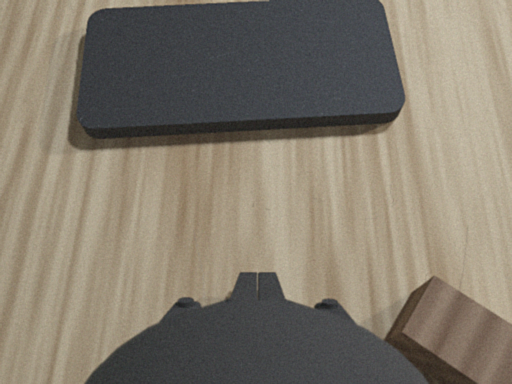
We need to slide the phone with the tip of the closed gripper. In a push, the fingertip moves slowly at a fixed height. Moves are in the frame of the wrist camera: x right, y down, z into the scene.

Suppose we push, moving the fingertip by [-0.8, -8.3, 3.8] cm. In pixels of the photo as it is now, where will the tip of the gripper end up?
[239, 80]

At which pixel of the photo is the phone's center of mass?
[239, 63]

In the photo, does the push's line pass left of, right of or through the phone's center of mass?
Through it

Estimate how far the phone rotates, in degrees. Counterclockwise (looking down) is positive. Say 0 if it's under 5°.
0

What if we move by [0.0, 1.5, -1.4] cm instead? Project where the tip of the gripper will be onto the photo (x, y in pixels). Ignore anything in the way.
[258, 340]

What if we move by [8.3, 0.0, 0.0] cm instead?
[487, 285]
